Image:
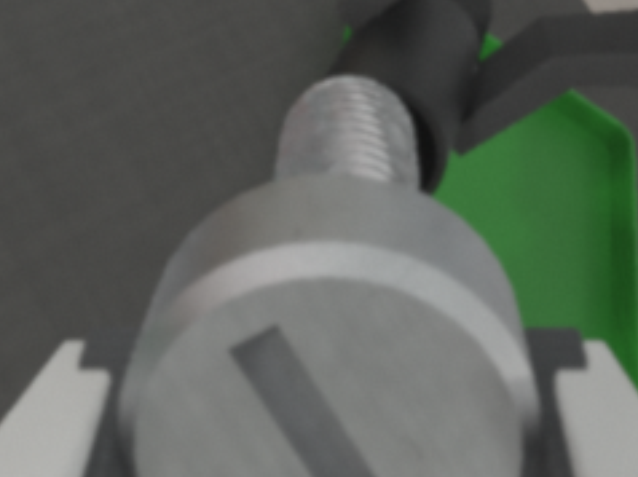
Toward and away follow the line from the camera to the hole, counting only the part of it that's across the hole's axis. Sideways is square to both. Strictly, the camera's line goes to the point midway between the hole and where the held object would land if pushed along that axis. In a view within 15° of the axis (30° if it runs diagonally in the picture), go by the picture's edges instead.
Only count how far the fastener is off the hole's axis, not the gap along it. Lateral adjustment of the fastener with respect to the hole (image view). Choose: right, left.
Right

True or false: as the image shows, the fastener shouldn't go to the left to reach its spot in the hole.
True

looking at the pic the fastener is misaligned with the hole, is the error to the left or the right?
to the left

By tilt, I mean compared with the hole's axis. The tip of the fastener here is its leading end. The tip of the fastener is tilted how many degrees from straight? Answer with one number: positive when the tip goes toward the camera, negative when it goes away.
-10.5°

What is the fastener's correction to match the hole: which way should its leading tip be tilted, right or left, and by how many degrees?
Right, 9.5 degrees

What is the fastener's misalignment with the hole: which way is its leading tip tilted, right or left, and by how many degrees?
Left, 9.5 degrees

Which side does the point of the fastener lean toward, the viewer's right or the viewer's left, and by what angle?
The viewer's left, 9.5°

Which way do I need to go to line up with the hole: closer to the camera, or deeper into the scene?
Deeper into the scene.

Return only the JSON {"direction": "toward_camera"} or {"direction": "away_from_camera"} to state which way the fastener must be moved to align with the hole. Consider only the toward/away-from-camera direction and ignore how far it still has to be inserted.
{"direction": "away_from_camera"}
